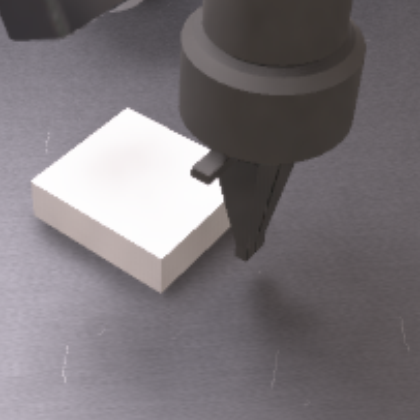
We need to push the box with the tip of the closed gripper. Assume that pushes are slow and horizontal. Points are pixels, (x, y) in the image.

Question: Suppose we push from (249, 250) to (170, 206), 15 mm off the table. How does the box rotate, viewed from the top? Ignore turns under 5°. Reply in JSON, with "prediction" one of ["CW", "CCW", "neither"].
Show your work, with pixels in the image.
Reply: In the image, it goes mostly left.
The center of mass is at (142, 194).
The push's line passes through the center of mass.
Pushing left, through the center of mass, slides it with almost no turn.
Answer: {"prediction": "neither"}
